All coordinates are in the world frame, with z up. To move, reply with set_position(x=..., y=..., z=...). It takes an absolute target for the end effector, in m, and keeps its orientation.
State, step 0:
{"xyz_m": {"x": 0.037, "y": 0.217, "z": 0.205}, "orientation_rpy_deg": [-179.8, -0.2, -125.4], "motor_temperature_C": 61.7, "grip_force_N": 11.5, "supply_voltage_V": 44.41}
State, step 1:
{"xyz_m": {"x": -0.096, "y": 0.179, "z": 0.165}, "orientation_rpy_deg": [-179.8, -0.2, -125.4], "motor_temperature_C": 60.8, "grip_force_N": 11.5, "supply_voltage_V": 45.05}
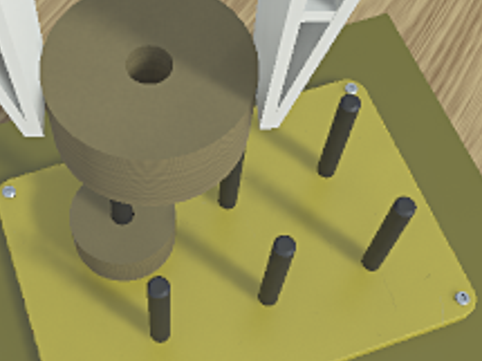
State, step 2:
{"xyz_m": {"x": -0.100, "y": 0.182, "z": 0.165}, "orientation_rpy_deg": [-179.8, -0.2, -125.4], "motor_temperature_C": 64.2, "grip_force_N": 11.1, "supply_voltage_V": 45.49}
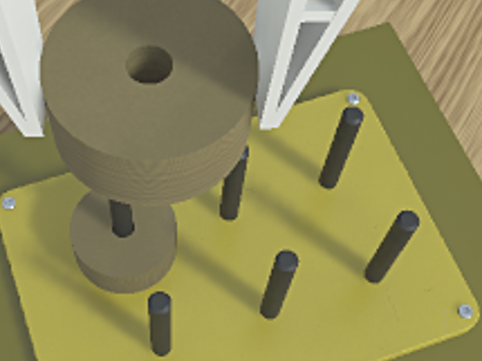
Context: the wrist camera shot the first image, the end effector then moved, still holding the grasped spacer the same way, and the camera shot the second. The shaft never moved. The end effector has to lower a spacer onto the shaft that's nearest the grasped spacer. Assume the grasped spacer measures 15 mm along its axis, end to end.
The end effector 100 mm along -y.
set_position(x=-0.100, y=0.082, z=0.165)
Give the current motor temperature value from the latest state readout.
64.2 C
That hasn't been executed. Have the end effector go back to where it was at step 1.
set_position(x=-0.096, y=0.179, z=0.165)
